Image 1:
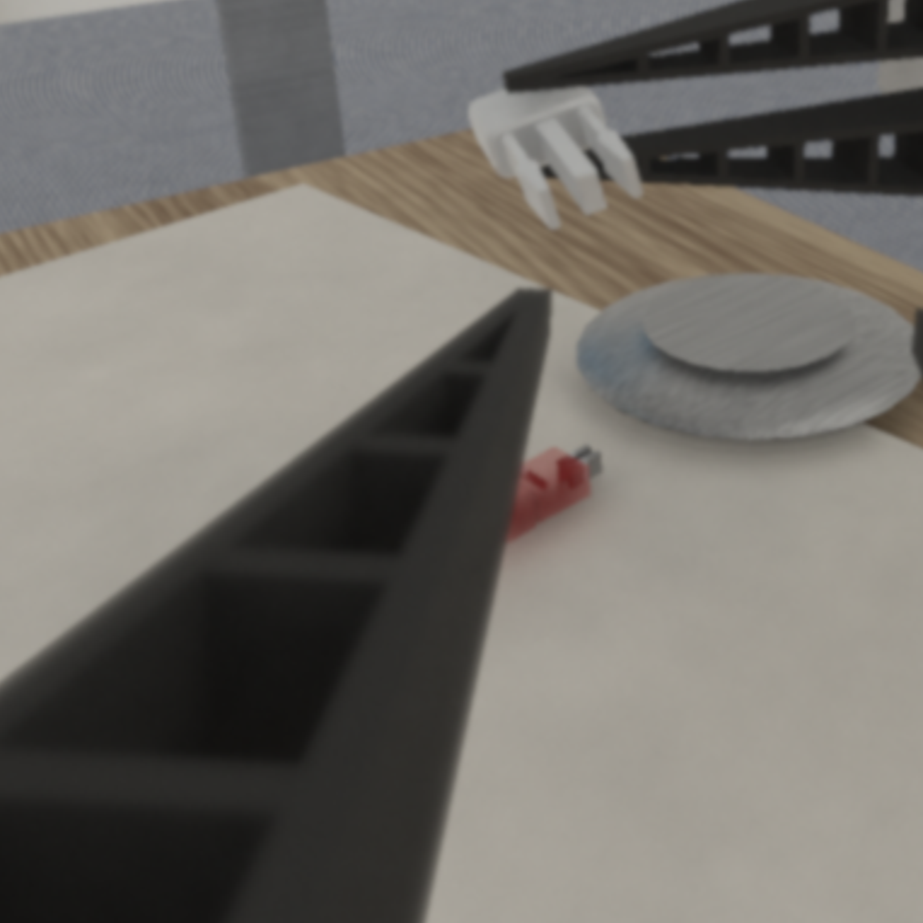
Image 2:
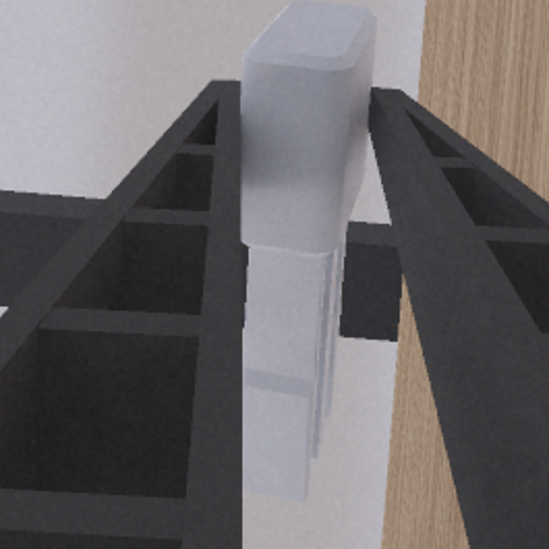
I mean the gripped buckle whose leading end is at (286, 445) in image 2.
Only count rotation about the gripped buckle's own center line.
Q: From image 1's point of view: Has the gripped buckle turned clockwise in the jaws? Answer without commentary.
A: No

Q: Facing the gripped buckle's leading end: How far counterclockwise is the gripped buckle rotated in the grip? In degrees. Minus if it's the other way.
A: 14

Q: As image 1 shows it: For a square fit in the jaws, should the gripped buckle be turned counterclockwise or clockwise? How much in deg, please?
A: Clockwise, 14 degrees

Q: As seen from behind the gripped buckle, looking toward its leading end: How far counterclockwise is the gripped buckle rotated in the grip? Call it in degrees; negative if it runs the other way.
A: -14
